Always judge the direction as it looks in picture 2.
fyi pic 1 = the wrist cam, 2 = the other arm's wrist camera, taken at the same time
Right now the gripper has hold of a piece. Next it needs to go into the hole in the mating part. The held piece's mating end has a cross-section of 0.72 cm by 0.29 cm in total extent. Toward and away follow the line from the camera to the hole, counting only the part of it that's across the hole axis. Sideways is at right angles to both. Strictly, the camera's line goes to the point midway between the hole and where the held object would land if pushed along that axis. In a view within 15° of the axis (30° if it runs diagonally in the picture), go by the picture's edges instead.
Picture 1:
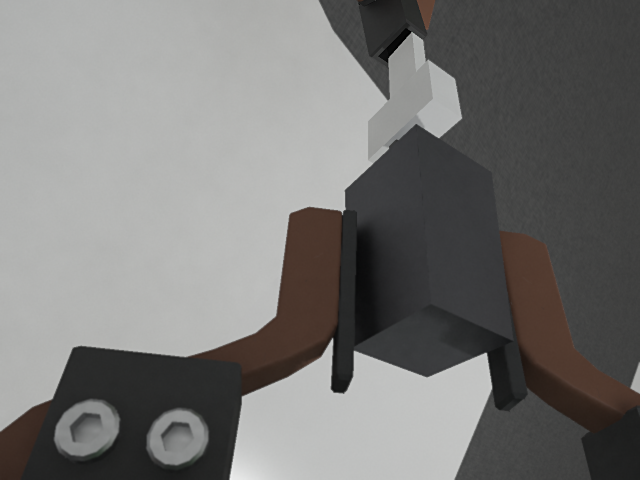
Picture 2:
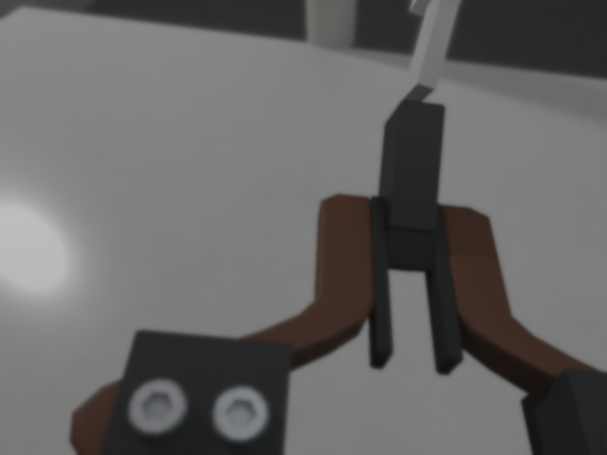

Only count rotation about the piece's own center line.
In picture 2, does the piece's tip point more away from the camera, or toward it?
Toward
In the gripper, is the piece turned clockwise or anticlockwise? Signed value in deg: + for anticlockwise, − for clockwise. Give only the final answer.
+27
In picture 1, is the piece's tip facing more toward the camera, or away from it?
Away
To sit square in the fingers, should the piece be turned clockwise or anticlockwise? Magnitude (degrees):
Clockwise, 27 degrees
